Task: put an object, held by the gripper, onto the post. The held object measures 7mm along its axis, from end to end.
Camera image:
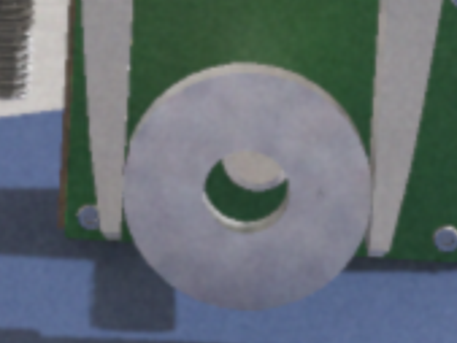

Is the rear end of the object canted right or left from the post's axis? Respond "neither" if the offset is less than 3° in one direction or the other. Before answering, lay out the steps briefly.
Leading end at [245, 181]
10 mm back along its center line: [247, 196]
If it were straight, that would be at [247, 195]
The difference has a component of 1.0 px left
At about 5.23 px/mm, that's 1.0 / 5.23 = 0.2 mm
Its rear end leans asin(0.2 / 10) = 1° that way, so its leading end points right
Final answer: neither

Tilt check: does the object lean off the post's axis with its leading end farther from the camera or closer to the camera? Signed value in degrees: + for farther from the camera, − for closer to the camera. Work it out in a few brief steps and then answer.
If it were straight, the object would be seen about 16° from end-on
It's seen about 17° from end-on
Its rear end leans 17 - 16 = 1° farther from the camera, so its leading end points closer to the camera
Final answer: -1

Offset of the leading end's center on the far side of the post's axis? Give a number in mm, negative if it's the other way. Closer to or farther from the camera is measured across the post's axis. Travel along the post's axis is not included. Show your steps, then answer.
Leading end at [245, 181], post at [258, 158]
Gap along the axis ≈ 9.2 mm
Pushed straight on, it lands at [244, 169]
Its miss has a component of 8.6 px farther from the camera
Scale that way ≈ 4.88 px/mm
Offset = 8.6 / 4.88 = 1.8 mm
Final answer: 1.8

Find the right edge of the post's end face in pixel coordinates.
[284, 155]

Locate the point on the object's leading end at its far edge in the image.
[263, 297]

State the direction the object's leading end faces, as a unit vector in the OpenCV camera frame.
[0.11, -0.18, 0.98]

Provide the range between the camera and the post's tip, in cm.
58.5 cm

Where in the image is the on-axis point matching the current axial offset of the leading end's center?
[260, 170]
